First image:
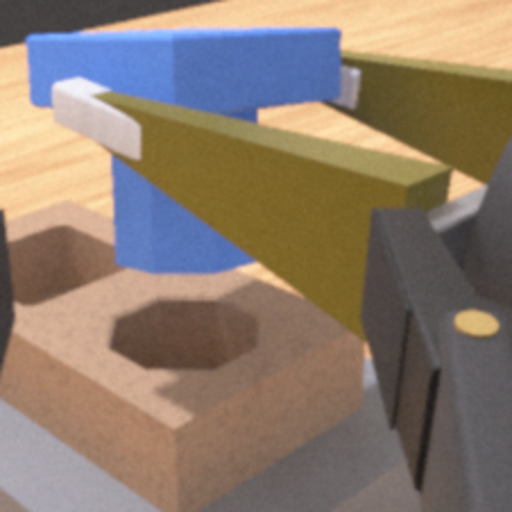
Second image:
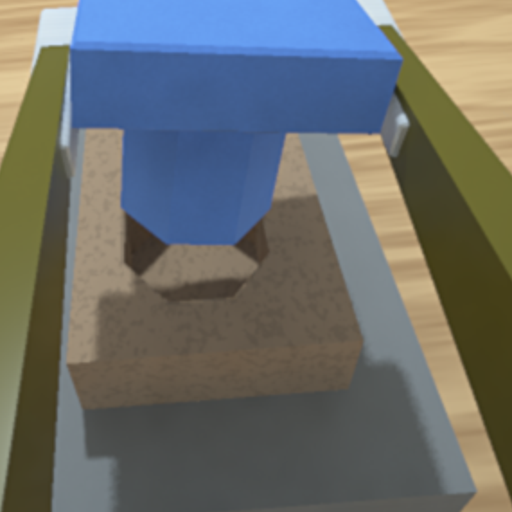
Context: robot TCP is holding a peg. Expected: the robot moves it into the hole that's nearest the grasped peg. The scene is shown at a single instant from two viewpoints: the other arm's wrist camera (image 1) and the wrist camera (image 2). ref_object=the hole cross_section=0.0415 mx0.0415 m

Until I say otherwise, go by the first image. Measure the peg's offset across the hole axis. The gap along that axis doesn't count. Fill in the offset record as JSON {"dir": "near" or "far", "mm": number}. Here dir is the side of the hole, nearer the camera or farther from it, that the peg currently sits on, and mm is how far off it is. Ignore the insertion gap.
{"dir": "near", "mm": 2.2}

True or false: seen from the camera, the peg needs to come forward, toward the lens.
False

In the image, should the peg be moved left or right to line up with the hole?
Left

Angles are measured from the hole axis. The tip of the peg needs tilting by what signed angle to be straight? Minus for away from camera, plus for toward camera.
-11°

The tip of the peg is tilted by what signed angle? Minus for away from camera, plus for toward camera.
+11°

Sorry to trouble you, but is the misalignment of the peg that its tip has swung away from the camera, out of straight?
No
